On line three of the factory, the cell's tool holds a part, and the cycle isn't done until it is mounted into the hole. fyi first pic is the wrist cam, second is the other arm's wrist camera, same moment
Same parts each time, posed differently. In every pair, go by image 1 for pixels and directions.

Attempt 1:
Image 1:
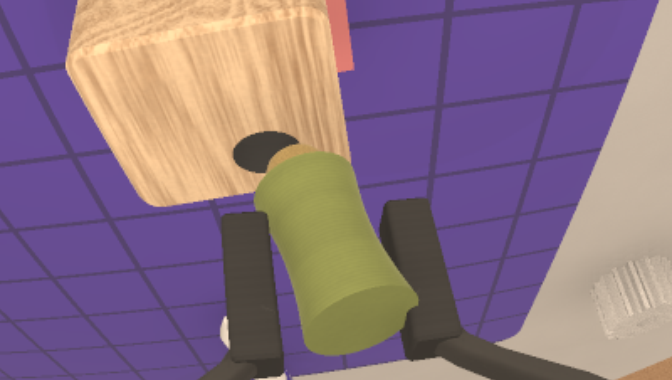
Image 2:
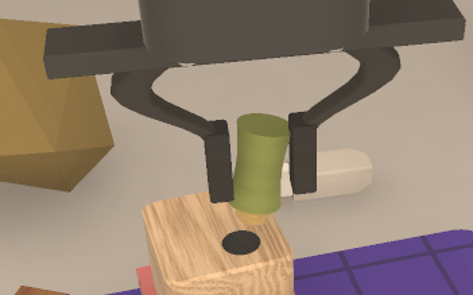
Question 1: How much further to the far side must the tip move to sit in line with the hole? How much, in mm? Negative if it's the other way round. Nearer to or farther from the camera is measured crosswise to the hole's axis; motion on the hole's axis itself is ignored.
3.7

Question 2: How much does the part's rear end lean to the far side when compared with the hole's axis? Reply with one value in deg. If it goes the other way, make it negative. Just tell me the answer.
-7.1

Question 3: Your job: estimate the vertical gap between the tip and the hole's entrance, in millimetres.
5.4 mm

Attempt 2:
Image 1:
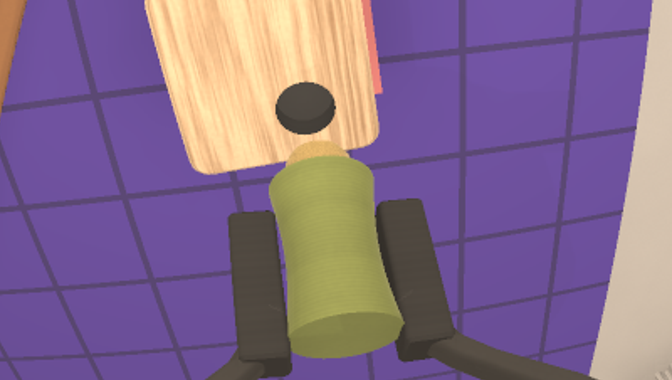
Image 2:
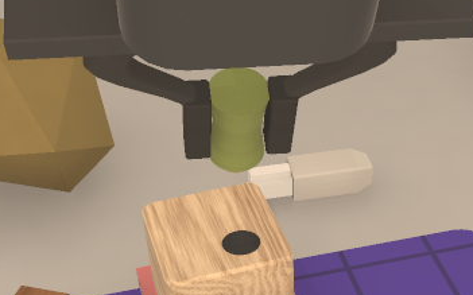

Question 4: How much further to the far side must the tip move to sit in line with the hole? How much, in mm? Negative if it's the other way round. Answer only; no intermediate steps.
5.3

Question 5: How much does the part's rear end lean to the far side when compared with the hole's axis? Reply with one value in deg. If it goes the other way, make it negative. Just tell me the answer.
20.7

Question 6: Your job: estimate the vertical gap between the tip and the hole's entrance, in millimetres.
24.8 mm

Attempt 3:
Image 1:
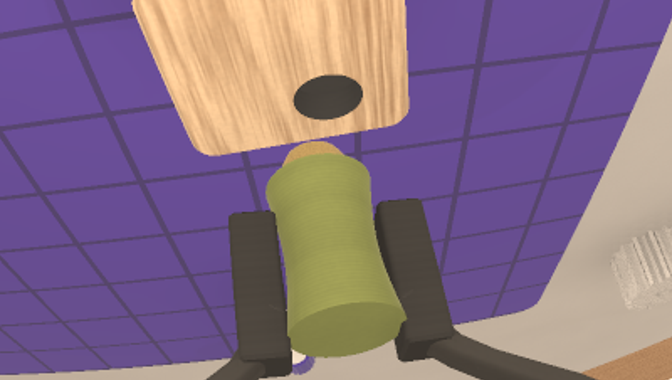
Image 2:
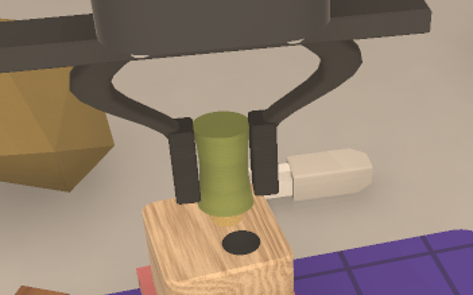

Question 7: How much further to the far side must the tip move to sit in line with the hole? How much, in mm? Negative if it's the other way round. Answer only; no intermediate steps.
-1.2

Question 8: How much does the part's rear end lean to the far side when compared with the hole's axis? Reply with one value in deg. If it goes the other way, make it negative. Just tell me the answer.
-5.2

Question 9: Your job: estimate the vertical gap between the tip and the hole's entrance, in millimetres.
10.5 mm

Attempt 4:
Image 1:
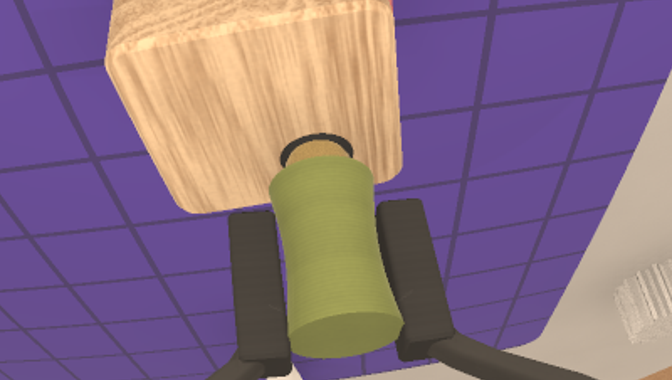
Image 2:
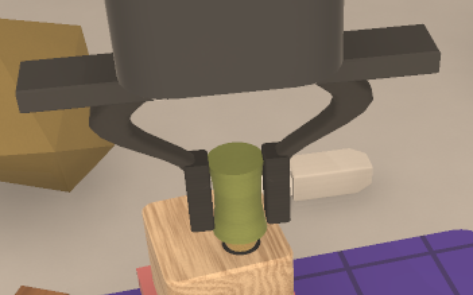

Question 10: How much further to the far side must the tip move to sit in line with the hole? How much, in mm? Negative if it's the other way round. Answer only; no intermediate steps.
0.0

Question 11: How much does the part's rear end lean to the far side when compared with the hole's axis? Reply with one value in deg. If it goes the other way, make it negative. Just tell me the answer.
0.0

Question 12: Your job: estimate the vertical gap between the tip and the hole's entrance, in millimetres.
0.2 mm

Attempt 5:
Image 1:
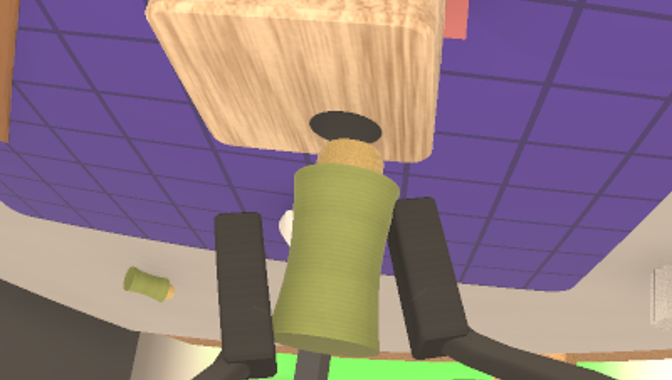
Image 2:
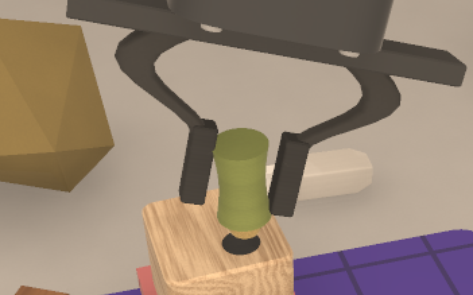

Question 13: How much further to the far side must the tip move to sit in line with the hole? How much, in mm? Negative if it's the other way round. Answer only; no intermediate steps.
0.8

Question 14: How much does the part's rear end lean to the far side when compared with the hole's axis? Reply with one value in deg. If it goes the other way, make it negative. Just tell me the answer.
0.0

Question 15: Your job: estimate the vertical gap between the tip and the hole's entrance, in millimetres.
3.9 mm
